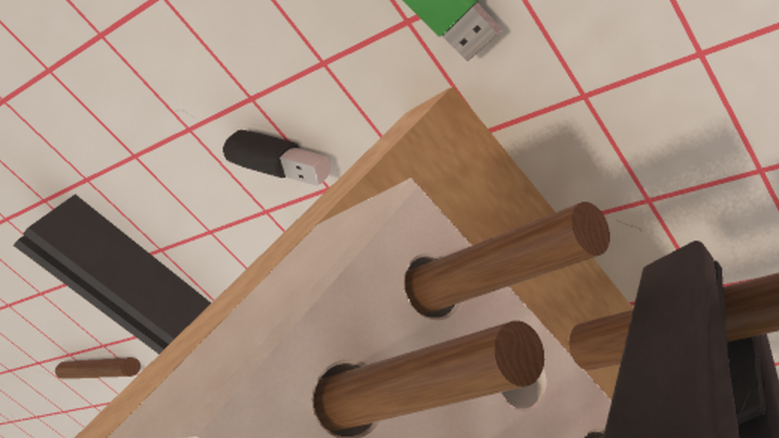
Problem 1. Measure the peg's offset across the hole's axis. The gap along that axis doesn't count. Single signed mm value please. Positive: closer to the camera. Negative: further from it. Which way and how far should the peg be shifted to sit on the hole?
-1.9
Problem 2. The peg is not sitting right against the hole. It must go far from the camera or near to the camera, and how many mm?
Far from the camera, by 1.9 mm.
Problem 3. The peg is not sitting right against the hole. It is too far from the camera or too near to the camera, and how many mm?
Too near to the camera, by 1.9 mm.
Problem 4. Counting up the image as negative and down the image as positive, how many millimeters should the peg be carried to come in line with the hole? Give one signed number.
+3.3 mm
